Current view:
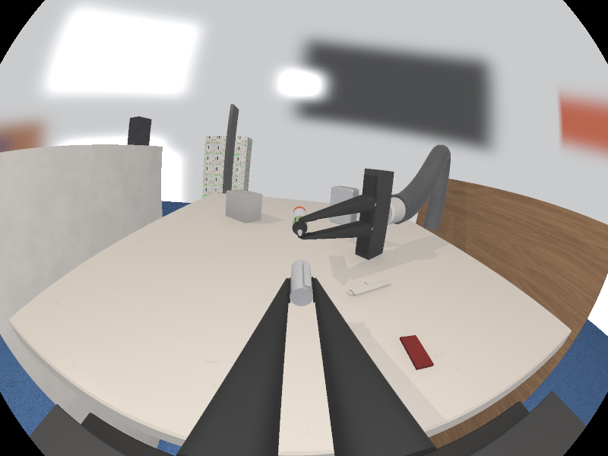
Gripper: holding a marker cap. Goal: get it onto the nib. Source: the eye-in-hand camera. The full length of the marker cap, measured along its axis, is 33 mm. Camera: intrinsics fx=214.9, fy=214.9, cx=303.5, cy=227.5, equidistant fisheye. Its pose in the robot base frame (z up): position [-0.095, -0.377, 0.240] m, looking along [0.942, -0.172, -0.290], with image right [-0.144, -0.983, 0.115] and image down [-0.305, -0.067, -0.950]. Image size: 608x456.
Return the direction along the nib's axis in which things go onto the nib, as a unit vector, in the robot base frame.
[0.99, -0.11, 0.06]
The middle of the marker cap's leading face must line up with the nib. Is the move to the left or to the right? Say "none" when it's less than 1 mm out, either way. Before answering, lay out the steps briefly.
Leading end at [300, 267], nib at [299, 234]
Gap along the axis ≈ 60.7 mm
Pushed straight on, it lands at [300, 234]
Its miss has a component of 0.3 px to the right
Scale that way ≈ 1.05 px/mm
Offset = 0.3 / 1.05 = 0.3 mm
Answer: none
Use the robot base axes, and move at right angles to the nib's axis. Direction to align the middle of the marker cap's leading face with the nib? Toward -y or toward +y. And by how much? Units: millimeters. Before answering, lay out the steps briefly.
Move to the right ≈ -0.3 mm, along [-0.12, -0.98, 0.13]
Move away from the viewer ≈ -0.3 mm, along [0.04, -0.13, -0.99]
y: -0.3 × -0.98 + -0.3 × -0.13 = 0.3 mm
Answer: +y, 0.3 mm
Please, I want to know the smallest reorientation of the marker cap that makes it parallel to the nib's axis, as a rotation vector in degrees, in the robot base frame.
[0, 0, 0]
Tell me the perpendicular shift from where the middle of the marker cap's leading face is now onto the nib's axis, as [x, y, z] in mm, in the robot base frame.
[0.0, 0.3, 0.3]
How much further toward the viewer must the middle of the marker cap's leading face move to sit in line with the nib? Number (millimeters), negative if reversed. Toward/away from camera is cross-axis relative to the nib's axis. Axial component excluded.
0.3
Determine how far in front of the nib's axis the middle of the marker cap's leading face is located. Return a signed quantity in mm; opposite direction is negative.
-0.3
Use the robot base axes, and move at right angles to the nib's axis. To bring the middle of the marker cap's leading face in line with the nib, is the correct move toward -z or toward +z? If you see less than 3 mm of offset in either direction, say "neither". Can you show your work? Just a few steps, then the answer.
Move to the right ≈ -0.3 mm, along [-0.12, -0.98, 0.13]
Move away from the viewer ≈ -0.3 mm, along [0.04, -0.13, -0.99]
z: -0.3 × 0.13 + -0.3 × -0.99 = 0.3 mm
Answer: neither
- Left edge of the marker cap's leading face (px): [291, 267]
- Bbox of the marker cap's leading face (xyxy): [291, 259, 310, 275]
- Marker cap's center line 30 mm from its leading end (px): [301, 294]
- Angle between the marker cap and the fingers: 10°
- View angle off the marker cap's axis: 31°
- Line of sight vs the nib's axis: 22°
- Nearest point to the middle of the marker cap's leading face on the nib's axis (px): [300, 267]
